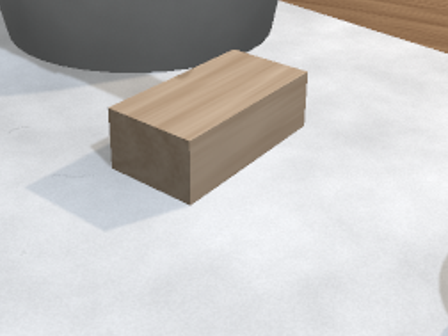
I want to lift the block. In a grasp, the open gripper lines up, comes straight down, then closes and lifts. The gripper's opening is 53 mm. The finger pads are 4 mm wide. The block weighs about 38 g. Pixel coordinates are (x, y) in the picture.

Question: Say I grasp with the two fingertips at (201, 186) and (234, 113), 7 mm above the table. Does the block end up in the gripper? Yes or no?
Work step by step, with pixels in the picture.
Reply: Way in: a finger hits the block at (232, 72).
Answer: No
